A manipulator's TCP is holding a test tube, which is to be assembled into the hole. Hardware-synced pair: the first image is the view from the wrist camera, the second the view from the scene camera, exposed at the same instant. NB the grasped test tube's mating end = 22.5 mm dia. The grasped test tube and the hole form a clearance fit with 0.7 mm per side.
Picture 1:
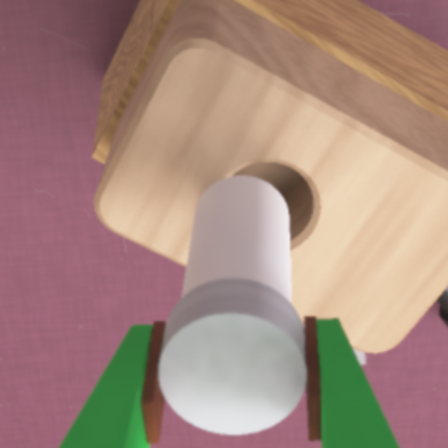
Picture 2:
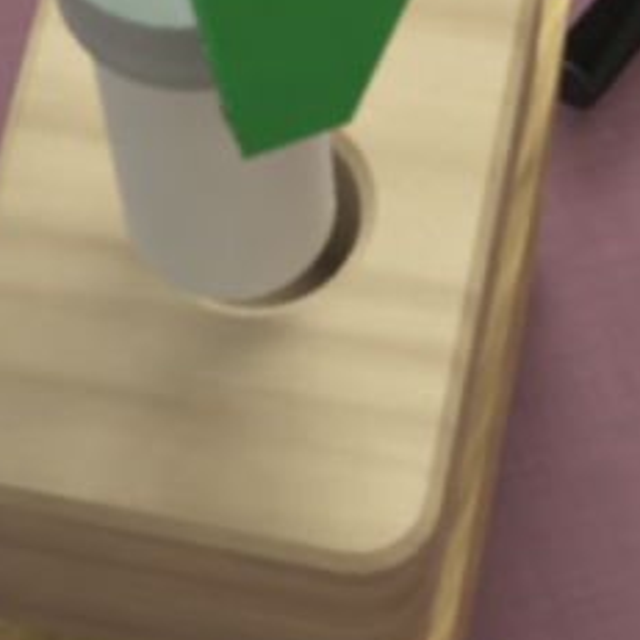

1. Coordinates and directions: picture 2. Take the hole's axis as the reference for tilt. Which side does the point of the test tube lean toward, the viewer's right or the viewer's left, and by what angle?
The viewer's right, 2°

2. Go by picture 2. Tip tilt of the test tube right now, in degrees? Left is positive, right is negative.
-2°

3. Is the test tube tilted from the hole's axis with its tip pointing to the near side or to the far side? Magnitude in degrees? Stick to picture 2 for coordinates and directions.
Far side, 1 degree

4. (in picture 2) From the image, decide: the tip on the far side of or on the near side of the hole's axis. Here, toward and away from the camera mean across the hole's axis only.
Near side

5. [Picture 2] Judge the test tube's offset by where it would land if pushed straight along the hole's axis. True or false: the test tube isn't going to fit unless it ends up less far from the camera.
False
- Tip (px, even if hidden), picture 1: [241, 218]
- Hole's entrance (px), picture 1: [266, 208]
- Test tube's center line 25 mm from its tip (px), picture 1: [238, 269]
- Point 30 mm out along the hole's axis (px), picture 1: [266, 271]
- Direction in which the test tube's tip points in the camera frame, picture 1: [0.08, -0.59, 0.81]
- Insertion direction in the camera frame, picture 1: [0.07, -0.62, 0.78]
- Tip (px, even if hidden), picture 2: [229, 208]
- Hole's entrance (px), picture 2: [253, 204]
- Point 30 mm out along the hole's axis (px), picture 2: [249, 73]
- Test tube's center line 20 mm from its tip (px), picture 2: [217, 123]
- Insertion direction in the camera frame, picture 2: [0.09, 0.50, 0.86]
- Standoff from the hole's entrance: 13.2 mm
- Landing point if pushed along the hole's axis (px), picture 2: [232, 262]
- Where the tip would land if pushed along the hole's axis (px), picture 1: [242, 192]
